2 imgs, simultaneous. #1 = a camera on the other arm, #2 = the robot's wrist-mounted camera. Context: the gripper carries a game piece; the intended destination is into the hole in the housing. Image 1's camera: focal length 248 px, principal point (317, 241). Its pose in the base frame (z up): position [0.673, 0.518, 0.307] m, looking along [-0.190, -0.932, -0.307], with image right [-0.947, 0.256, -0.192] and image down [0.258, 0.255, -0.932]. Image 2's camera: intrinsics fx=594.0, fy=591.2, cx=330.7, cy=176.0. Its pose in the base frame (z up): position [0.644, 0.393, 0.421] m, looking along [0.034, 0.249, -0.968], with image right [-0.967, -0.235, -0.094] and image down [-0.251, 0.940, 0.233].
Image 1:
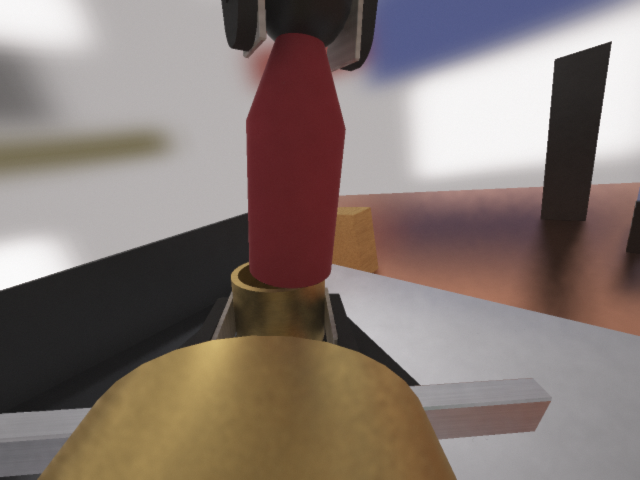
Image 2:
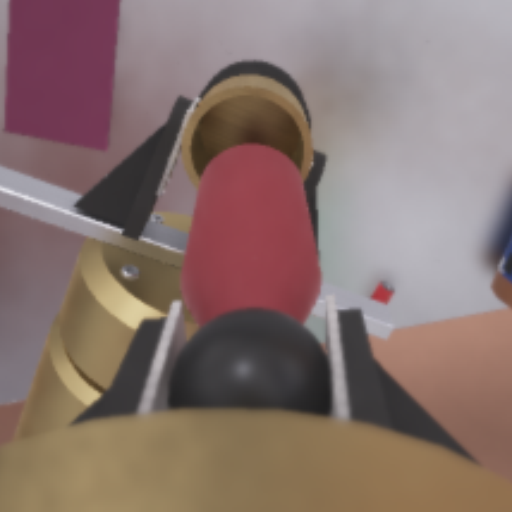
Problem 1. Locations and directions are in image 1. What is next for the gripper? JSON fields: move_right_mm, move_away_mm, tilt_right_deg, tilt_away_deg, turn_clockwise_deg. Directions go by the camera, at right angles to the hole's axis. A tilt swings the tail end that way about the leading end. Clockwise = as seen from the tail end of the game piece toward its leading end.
{"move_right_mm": -4.2, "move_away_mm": 9.0, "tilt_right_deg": -4, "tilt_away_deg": 5, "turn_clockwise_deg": 0}
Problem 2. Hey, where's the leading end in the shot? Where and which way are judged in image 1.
(291, 268)
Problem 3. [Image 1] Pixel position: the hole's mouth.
(279, 271)
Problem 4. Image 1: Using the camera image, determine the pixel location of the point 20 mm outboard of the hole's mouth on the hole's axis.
(276, 218)
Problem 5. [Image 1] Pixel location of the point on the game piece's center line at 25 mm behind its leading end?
(294, 193)
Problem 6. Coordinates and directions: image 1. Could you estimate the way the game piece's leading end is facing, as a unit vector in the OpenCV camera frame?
[-0.07, 0.94, 0.34]
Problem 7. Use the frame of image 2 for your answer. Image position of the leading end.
(251, 192)
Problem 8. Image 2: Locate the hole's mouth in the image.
(247, 151)
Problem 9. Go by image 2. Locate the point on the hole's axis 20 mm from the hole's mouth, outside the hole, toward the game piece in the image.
(244, 171)
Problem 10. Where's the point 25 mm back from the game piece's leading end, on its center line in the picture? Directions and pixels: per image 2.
(252, 237)
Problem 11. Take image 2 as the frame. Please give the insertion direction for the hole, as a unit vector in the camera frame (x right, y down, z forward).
[-0.10, -0.28, 0.96]
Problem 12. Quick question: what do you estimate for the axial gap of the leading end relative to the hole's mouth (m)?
0.005
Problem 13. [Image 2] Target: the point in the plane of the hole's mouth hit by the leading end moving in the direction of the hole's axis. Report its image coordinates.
(252, 187)
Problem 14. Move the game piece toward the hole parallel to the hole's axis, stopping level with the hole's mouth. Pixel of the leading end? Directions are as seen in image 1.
(291, 280)
